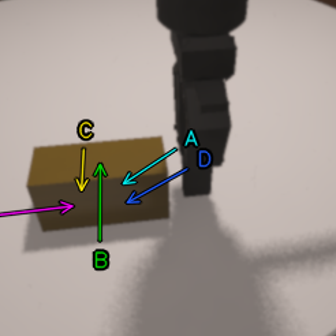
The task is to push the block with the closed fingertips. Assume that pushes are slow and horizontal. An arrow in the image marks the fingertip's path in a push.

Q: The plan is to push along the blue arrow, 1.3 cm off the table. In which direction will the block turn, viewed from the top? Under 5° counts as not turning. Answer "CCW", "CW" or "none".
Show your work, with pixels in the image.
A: The push goes from (187, 169) to (127, 202).
In the image, it goes mostly left.
The center of mass is at (103, 183). Projected to the push's height, it's at (104, 192).
The push's line passes below the center of mass.
Pushing left, below the center of mass, turns it clockwise.
Answer: CW
